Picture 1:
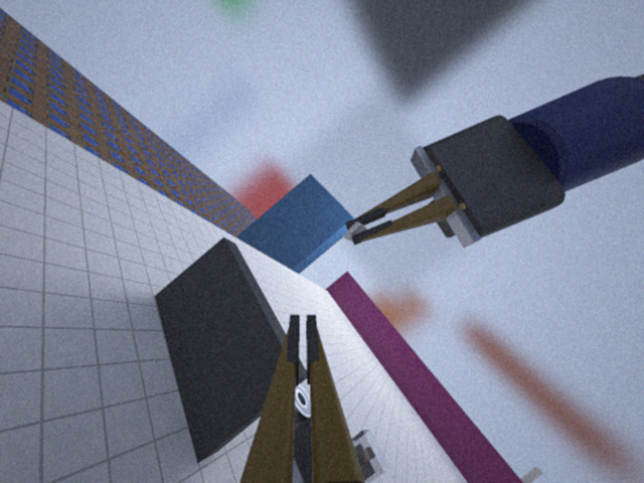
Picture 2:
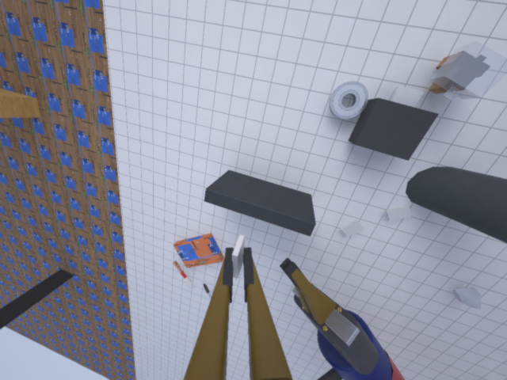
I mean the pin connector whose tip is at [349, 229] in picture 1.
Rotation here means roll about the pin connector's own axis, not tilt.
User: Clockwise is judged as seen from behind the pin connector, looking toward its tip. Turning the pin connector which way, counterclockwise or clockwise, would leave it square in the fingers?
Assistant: Counterclockwise
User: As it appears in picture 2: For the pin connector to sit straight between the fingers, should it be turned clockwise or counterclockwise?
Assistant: Counterclockwise
